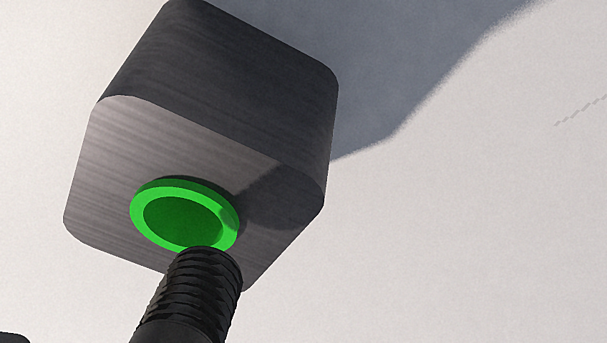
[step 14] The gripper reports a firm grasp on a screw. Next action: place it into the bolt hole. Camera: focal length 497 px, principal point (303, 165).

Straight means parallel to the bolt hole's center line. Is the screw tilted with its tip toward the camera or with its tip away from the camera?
It's tilted 18° with its tip away from the camera.
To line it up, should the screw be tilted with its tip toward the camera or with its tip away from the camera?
Tilt it 18° with its tip toward the camera.
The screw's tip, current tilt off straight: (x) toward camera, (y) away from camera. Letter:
y
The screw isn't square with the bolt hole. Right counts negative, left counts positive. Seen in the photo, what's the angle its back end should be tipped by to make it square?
-5°
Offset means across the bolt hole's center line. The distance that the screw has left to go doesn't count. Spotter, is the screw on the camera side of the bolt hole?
No
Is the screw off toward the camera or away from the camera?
away from the camera
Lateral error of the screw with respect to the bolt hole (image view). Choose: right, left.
Right
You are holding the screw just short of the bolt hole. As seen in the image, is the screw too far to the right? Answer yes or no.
Yes
